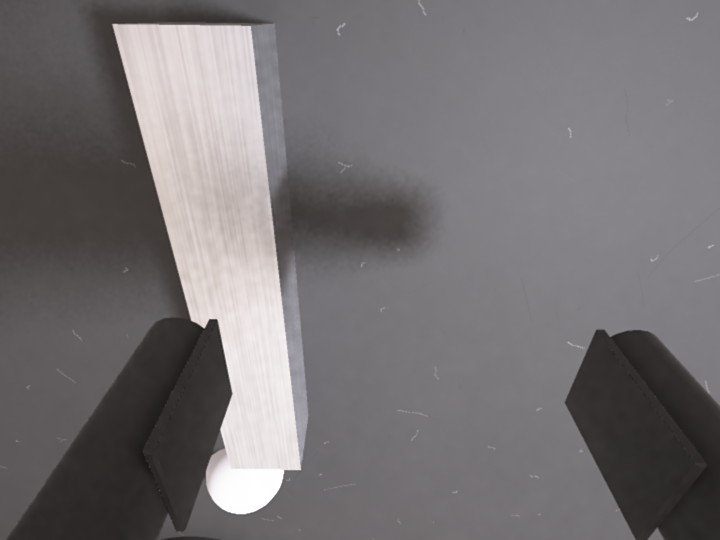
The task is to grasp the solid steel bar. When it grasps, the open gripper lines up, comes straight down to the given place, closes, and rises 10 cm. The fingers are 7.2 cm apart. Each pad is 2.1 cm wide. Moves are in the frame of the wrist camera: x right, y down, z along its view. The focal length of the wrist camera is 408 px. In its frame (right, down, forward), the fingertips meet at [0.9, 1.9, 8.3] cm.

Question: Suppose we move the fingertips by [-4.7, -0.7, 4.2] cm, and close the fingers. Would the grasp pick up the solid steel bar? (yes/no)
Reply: yes

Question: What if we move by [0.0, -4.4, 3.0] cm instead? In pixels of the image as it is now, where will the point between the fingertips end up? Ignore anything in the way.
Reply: [391, 178]

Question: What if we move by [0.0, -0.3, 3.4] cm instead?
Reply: [390, 325]
